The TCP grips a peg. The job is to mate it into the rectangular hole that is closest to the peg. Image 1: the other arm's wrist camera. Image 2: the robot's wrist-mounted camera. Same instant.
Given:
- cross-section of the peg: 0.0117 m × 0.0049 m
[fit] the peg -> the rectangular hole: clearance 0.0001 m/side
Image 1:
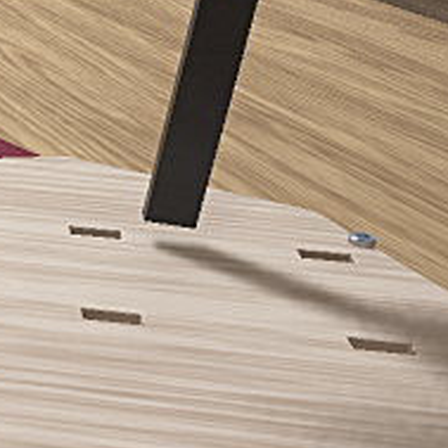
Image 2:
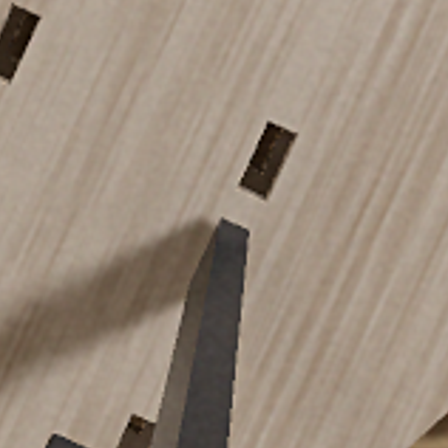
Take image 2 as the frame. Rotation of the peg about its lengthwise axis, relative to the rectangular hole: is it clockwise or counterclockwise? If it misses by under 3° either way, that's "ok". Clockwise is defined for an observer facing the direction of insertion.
ok
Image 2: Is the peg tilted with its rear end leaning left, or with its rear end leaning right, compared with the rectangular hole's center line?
left
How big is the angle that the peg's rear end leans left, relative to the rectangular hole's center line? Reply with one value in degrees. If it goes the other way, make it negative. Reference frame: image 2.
4
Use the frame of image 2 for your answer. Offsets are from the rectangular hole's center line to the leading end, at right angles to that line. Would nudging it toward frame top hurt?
No
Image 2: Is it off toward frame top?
No
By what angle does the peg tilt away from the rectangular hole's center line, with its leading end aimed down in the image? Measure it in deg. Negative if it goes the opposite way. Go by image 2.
-2
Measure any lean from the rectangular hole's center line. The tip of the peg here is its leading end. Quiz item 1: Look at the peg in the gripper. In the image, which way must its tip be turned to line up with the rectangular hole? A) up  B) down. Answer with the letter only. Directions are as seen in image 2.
B
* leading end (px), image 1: [168, 220]
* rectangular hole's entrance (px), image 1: [96, 232]
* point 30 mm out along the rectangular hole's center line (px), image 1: [115, 109]
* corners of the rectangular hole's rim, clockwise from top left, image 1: [69, 225], [120, 230], [122, 239], [70, 233]
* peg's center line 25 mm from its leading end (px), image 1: [195, 119]
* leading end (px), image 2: [219, 256]
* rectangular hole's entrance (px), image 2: [267, 161]
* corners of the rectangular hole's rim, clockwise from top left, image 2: [268, 121], [297, 134], [266, 201], [236, 188]
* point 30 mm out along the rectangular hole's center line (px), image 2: [277, 213]
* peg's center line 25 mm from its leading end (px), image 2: [207, 324]
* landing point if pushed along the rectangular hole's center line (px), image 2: [219, 246]
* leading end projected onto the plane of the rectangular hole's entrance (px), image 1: [164, 241]
